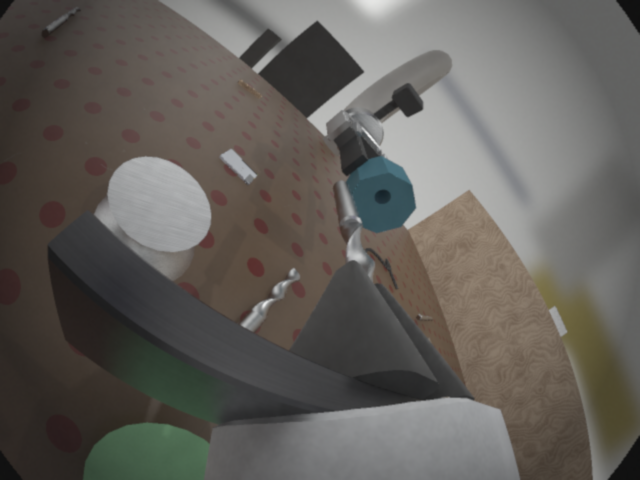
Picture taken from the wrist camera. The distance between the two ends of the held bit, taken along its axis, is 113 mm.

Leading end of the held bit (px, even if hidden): (340, 187)
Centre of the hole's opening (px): (382, 197)
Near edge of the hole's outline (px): (381, 189)
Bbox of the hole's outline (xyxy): [374, 189, 391, 204]
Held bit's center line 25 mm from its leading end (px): (345, 203)
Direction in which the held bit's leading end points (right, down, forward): [0.00, -0.54, 0.84]
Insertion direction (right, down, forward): [0.08, -0.65, 0.76]
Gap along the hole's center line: 11.7 mm
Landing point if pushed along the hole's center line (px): (340, 179)

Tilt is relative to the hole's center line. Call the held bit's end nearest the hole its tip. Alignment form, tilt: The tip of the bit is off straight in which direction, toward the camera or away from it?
The tip is off straight by 6° away from the camera.

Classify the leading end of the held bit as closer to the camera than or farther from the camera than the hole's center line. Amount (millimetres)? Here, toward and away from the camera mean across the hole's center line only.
20.1 mm closer

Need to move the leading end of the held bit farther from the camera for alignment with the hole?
Yes

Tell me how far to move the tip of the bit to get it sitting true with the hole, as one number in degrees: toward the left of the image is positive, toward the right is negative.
-6°
